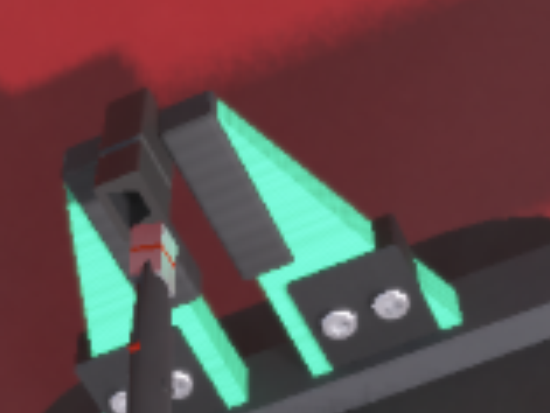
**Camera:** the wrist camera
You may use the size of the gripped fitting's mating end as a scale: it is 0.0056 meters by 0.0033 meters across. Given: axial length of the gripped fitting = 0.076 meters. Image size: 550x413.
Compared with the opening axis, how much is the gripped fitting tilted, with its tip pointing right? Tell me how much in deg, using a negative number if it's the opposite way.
-1
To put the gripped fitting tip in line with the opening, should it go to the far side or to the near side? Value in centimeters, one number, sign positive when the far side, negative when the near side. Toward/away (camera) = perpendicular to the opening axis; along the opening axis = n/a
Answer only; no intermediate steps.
0.81
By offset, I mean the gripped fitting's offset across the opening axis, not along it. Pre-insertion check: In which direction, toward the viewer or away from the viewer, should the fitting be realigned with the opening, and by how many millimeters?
Away from the viewer, 8.1 mm
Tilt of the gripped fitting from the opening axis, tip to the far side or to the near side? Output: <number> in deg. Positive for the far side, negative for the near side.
-2
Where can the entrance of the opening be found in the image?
[131, 207]
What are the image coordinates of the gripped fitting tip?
[156, 237]
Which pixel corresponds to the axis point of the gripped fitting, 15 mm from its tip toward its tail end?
[152, 319]
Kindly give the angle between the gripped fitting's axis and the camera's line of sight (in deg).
35
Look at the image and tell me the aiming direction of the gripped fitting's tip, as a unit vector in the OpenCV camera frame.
[0.01, -0.51, 0.86]
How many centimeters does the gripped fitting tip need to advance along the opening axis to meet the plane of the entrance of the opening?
1.88 cm
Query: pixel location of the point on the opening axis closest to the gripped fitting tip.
[121, 293]
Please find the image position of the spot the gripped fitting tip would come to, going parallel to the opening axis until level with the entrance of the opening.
[163, 155]
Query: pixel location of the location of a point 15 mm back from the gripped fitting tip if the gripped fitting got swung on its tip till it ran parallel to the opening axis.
[149, 315]
